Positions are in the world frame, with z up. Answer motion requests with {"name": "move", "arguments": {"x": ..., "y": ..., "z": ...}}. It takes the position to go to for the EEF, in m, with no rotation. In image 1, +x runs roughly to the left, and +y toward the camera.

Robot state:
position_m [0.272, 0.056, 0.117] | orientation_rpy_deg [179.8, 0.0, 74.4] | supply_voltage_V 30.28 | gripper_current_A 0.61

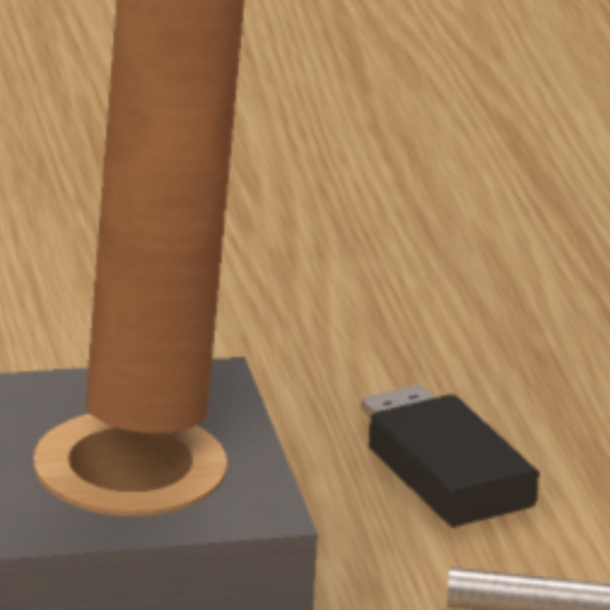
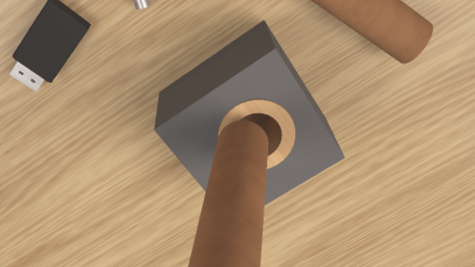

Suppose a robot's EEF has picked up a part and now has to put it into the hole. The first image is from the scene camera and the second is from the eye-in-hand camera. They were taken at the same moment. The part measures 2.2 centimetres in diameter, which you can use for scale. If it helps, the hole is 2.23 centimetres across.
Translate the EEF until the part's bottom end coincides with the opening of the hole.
{"name": "move", "arguments": {"x": 0.274, "y": 0.062, "z": 0.110}}
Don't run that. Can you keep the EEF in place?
{"name": "move", "arguments": {"x": 0.272, "y": 0.056, "z": 0.117}}
